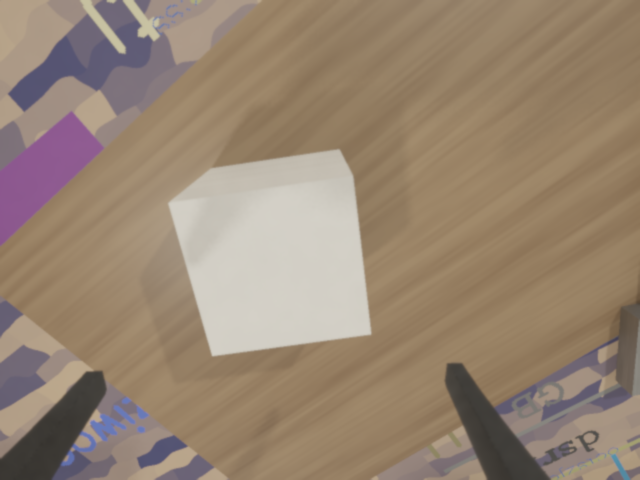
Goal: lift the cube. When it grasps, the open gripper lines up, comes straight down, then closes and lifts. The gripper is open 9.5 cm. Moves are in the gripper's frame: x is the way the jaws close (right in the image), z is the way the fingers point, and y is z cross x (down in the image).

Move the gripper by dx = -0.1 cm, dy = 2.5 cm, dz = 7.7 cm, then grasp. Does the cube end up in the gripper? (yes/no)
no

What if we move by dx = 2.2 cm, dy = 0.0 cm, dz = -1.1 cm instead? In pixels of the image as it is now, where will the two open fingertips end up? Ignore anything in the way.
[172, 407] and [543, 397]

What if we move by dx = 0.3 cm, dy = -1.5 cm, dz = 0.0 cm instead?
[103, 333] and [461, 326]

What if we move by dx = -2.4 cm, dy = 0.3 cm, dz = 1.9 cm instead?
[59, 349] and [353, 343]
